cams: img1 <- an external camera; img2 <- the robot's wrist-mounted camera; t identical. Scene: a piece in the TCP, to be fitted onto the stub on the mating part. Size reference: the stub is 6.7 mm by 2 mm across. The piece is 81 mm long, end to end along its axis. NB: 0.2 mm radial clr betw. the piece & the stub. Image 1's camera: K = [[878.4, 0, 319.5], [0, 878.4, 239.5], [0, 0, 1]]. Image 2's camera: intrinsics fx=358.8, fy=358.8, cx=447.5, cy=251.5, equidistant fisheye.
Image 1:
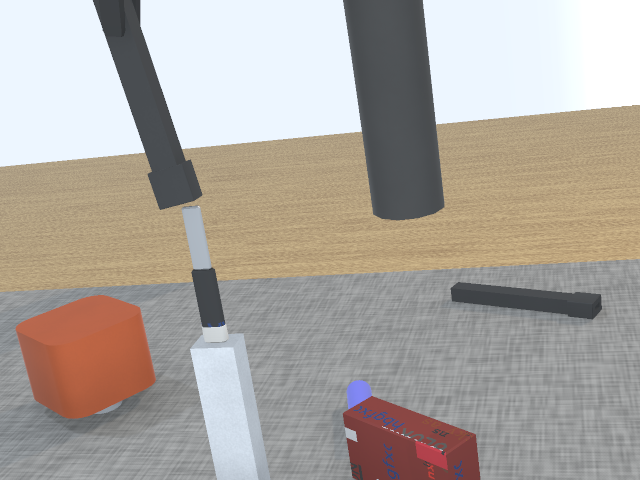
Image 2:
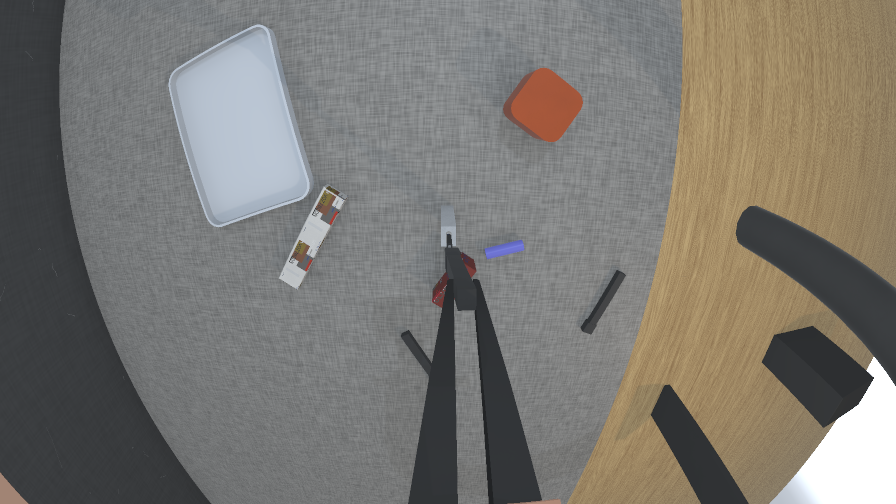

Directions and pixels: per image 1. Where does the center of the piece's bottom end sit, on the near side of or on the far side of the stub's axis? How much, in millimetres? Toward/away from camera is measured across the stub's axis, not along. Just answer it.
2.0 mm to the far side
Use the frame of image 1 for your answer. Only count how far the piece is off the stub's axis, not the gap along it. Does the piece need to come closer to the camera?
Yes.
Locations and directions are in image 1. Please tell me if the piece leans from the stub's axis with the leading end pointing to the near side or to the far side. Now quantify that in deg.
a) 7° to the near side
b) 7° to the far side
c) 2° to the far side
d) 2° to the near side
a
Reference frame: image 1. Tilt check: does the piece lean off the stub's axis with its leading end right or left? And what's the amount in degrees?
7° right
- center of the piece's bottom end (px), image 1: [181, 202]
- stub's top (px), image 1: [190, 206]
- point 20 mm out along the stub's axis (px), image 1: [179, 149]
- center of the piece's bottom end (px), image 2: [451, 257]
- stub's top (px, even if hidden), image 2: [450, 261]
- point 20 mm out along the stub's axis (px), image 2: [451, 274]
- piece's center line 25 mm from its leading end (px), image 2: [455, 267]
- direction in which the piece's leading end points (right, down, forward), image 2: [-0.07, -0.21, 0.98]
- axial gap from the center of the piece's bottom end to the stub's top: 1.4 mm
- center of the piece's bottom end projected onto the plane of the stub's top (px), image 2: [451, 257]
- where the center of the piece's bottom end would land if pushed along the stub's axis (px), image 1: [182, 206]
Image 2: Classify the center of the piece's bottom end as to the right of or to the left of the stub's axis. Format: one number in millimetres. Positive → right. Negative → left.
0.9
